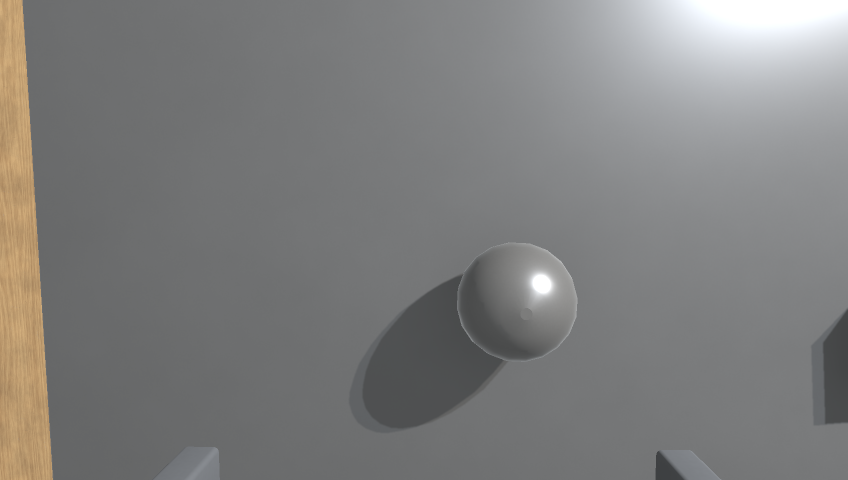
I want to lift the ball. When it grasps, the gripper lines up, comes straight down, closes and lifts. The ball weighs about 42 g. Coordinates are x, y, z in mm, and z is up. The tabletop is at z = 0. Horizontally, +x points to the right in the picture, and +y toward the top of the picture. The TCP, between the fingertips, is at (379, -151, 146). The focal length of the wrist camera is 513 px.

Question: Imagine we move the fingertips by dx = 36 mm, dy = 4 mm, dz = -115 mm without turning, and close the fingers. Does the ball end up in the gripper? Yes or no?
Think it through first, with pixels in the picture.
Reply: Open fingertips: (416, 320) and (625, 320)
Their height above the table: 31 mm
Way in: clear.
The fingers overlap it by 20 mm from their tips.
Width at the pads: 48 mm
Once gripped, the pads press on it about 15° from head-on.
Weight: about 42 g
Center of mass: (515, 301), 7 mm horizontally from the middle of where it's gripped
The pads can hold that.
Answer: Yes

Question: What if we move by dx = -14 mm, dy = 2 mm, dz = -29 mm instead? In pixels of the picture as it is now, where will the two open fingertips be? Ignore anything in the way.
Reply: (214, 403) and (552, 405)

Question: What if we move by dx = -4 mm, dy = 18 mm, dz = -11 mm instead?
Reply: (218, 366) and (616, 367)
